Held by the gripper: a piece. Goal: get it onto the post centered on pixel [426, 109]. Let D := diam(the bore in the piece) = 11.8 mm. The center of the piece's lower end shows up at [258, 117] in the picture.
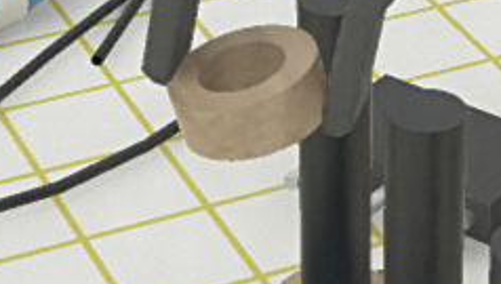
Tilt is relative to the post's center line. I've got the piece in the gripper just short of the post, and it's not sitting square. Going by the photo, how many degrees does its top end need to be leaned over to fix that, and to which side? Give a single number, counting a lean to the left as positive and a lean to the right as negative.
-14°

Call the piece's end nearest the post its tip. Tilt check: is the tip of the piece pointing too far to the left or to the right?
right

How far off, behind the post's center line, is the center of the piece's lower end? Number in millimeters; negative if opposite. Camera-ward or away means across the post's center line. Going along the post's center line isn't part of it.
-10.9

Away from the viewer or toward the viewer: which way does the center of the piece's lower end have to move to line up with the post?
Away

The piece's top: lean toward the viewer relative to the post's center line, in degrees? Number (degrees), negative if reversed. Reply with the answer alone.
0

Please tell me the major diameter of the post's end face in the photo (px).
83 px

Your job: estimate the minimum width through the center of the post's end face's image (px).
44 px

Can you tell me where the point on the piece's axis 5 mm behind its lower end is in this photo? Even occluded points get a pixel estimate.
[247, 85]

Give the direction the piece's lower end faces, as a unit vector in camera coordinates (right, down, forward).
[0.25, 0.82, 0.51]

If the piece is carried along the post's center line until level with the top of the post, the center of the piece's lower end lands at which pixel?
[259, 154]

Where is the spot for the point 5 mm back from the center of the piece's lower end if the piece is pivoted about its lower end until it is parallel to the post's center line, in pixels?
[257, 84]
